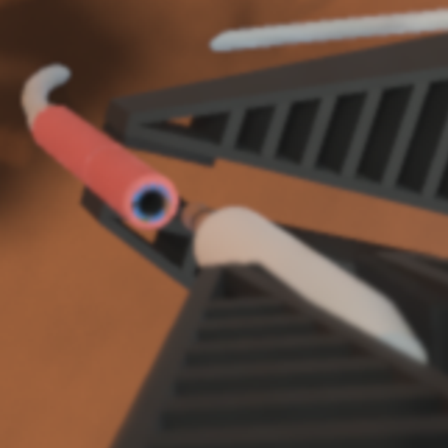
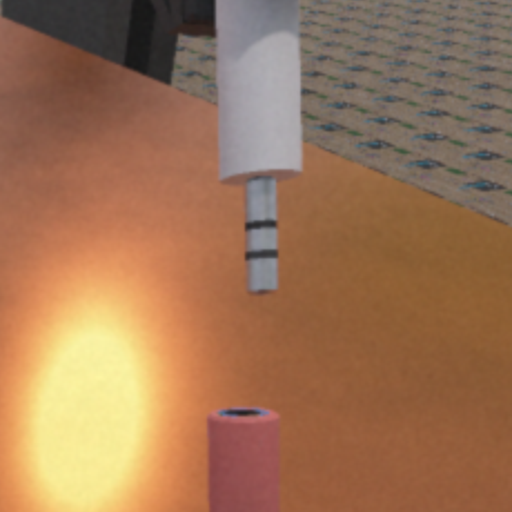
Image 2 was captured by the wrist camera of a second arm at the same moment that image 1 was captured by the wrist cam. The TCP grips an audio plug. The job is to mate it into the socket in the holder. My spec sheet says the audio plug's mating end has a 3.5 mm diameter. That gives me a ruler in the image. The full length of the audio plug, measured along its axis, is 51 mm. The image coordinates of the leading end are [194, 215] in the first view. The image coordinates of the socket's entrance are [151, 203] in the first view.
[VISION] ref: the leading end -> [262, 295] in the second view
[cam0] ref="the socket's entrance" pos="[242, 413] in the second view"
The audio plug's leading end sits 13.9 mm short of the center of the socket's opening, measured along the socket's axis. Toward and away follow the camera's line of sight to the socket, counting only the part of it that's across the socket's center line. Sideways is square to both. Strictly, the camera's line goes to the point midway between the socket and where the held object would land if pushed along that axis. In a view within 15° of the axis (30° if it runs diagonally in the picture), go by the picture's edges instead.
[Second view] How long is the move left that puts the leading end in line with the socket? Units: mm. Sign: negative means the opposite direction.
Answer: 2.2
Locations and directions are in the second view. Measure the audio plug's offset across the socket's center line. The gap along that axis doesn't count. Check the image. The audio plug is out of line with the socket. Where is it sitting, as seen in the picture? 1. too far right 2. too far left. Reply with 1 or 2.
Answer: 1
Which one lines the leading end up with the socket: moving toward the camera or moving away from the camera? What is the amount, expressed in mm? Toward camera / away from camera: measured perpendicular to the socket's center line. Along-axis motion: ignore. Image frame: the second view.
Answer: 2.1 mm toward
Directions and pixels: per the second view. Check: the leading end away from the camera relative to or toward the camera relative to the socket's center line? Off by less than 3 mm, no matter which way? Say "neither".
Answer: neither
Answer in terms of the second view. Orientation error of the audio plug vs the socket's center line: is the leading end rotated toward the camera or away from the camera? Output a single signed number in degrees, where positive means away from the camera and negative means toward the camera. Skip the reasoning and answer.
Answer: -9
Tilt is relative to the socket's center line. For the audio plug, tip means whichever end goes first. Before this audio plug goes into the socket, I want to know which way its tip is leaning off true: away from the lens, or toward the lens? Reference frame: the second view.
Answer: Toward the lens
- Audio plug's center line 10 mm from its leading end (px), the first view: [221, 235]
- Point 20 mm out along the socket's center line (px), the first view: [218, 254]
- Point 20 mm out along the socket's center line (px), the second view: [240, 246]
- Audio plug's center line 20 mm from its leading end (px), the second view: [259, 127]
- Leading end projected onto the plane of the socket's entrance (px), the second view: [262, 409]
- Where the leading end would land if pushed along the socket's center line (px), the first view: [150, 182]
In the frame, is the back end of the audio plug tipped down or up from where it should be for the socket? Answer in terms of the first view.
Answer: up
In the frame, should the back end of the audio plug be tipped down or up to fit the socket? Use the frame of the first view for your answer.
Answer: down
